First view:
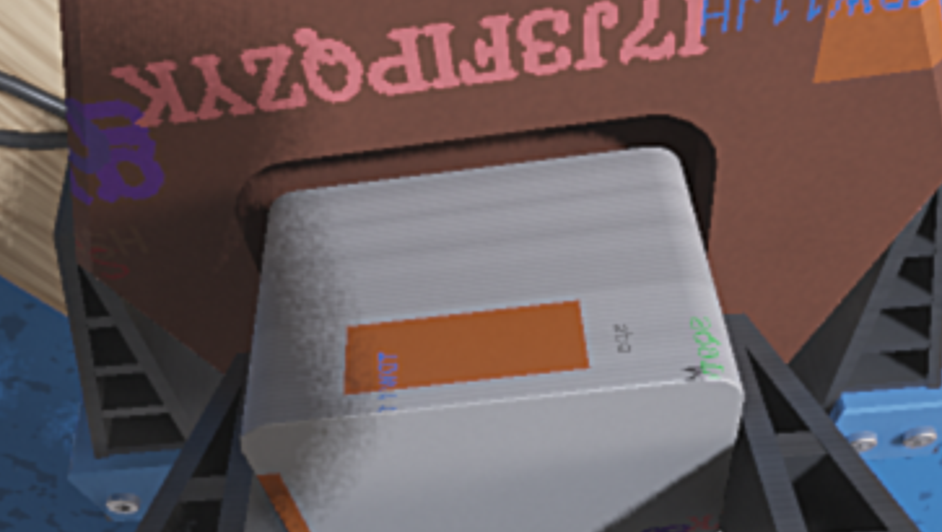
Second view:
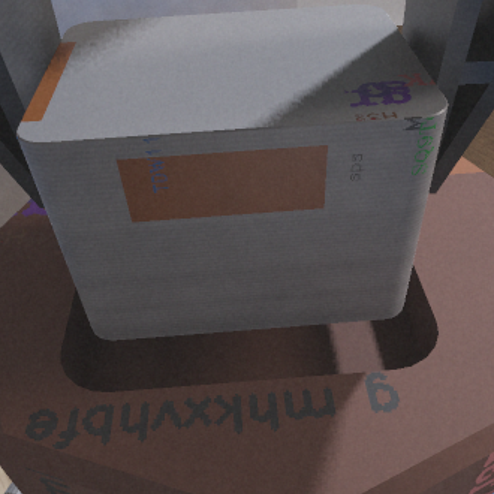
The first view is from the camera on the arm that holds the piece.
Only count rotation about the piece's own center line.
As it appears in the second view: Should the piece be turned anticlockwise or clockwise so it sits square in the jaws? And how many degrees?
3.2° clockwise
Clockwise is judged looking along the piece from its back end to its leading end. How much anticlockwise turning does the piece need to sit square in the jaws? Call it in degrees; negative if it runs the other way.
-3.2
